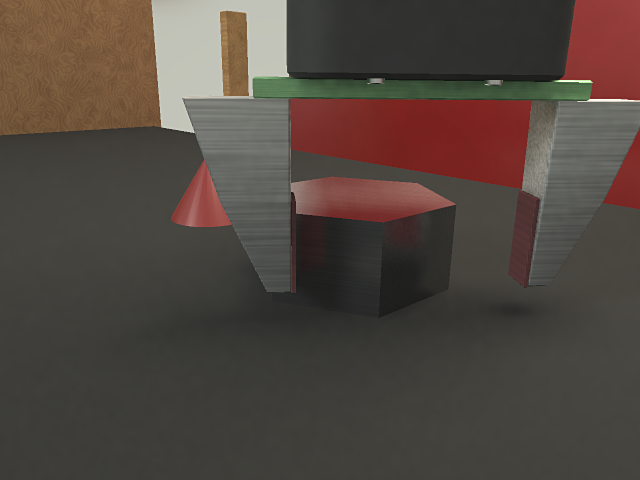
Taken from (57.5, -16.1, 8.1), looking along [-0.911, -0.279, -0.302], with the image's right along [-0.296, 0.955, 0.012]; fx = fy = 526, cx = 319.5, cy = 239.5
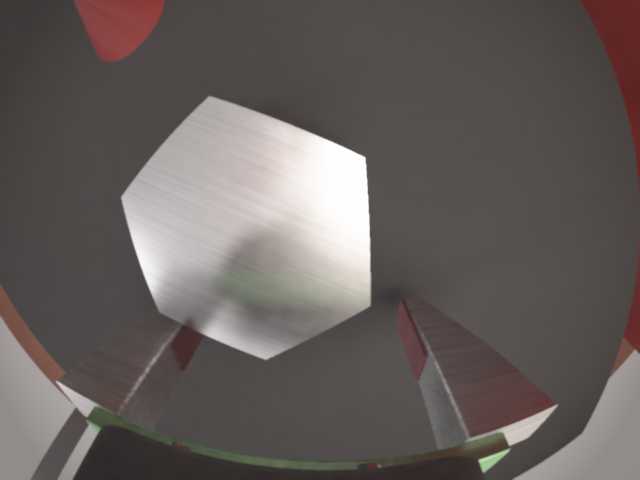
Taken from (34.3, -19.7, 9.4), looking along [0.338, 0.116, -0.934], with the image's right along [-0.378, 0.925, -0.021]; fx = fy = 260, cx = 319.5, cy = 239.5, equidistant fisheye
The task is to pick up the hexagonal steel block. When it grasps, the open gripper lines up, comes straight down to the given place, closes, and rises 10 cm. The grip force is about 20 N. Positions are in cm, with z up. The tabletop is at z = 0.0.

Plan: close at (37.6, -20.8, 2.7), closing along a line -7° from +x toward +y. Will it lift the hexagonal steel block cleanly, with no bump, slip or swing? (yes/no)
yes
